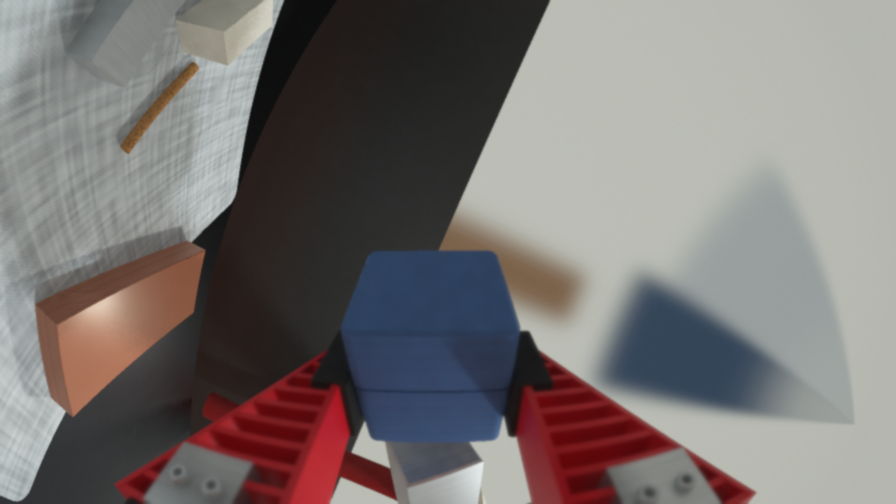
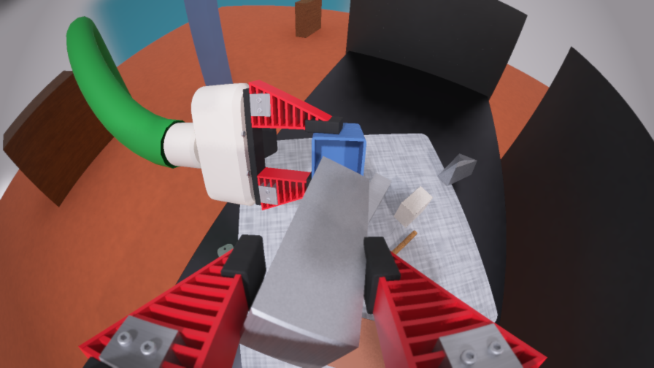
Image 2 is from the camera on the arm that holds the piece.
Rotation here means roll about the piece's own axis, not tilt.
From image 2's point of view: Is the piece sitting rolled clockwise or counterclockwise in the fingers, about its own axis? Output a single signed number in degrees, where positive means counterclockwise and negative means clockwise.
-23

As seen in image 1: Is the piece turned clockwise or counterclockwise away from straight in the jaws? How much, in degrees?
counterclockwise, 23°

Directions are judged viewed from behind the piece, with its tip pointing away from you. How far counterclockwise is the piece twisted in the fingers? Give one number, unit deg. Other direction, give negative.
-23

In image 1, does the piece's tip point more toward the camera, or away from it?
toward
